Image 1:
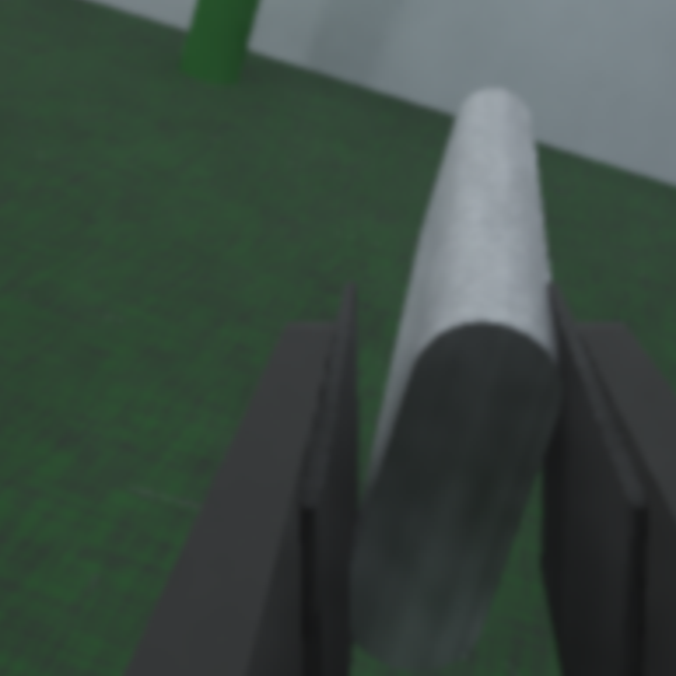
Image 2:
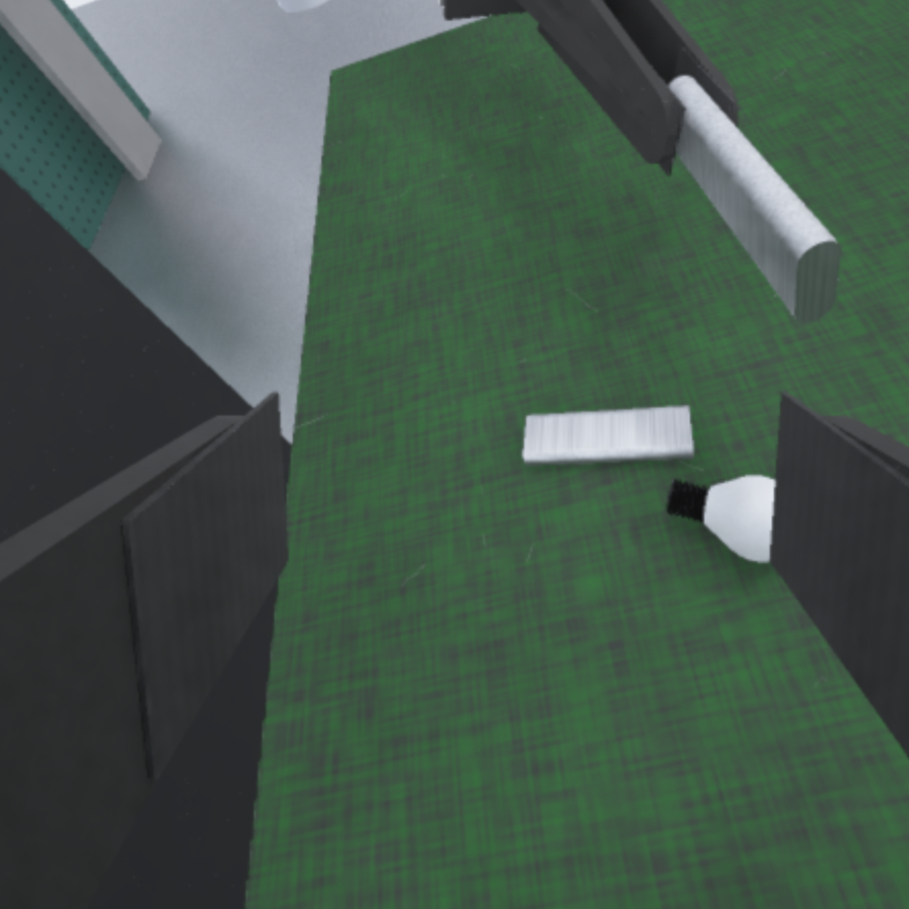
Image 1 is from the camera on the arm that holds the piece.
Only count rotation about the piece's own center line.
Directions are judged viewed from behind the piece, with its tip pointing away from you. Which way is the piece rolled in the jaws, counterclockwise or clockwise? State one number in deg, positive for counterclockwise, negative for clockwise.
-16
